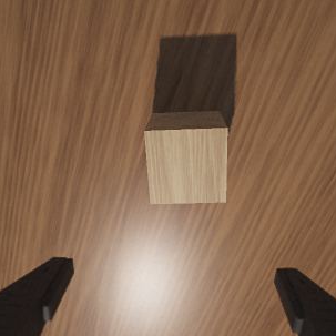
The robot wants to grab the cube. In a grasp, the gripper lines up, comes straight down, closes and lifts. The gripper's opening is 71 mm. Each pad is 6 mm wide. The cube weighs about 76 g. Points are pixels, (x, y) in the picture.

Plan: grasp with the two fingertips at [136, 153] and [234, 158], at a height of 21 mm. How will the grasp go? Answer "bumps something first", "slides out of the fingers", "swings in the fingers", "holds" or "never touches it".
holds
